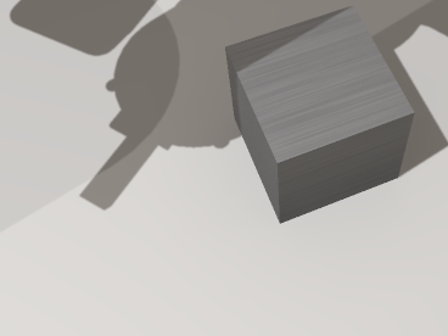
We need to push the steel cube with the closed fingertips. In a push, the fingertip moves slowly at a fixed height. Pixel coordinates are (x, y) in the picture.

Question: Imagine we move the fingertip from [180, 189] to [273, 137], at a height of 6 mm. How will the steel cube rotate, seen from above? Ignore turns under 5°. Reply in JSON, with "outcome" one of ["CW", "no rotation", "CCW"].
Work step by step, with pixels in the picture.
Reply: In the picture, it goes mostly right.
The center of mass is at [316, 115]. Projected to the push's height, it's at [315, 139].
The push's line passes above the center of mass.
Pushing right, above the center of mass, turns it clockwise.
Answer: {"outcome": "CW"}
